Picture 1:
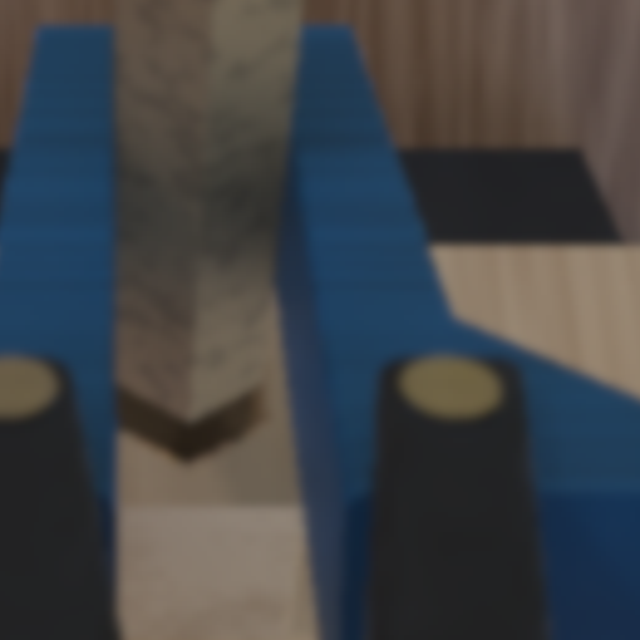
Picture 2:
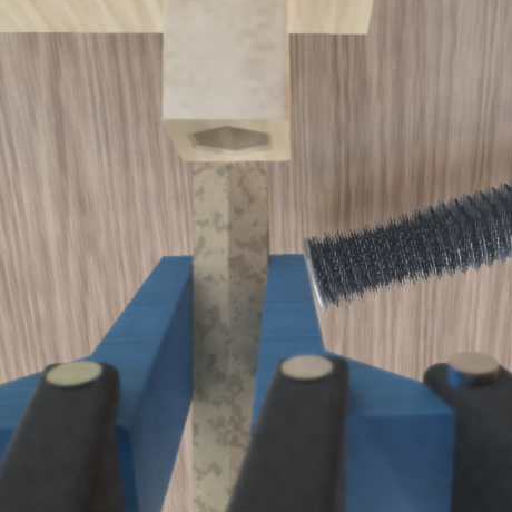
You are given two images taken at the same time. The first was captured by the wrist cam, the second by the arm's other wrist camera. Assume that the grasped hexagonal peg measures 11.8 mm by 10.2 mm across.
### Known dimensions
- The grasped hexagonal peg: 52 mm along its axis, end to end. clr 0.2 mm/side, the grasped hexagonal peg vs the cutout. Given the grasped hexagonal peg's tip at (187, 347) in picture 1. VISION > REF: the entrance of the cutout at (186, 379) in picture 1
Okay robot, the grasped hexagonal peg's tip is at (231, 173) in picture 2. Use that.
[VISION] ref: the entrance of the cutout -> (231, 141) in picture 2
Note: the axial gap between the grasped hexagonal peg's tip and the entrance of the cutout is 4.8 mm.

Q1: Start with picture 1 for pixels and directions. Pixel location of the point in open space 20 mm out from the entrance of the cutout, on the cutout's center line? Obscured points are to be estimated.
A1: (193, 236)
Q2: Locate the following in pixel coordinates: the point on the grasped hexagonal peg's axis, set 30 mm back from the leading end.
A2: (200, 107)
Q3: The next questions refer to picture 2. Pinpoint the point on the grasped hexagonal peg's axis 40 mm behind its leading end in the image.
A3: (233, 458)
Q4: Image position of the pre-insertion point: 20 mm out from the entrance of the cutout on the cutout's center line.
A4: (232, 278)
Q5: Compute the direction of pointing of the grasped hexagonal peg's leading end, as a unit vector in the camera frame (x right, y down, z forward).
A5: [-0.03, -0.99, 0.14]
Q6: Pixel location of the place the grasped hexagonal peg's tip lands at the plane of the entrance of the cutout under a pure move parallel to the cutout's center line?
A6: (231, 141)
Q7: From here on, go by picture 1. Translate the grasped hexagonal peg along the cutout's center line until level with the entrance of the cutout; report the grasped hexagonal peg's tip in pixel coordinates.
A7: (186, 379)
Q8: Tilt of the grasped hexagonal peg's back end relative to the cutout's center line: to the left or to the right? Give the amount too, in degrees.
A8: 0°
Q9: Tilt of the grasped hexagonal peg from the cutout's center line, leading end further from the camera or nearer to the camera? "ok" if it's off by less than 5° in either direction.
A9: ok
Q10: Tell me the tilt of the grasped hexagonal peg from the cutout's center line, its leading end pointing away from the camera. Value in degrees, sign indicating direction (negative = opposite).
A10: 0
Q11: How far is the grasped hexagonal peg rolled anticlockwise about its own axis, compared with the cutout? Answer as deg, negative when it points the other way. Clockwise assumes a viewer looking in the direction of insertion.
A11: 0
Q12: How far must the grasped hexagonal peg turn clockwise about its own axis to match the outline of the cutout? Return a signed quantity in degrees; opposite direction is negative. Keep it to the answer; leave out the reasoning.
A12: 0
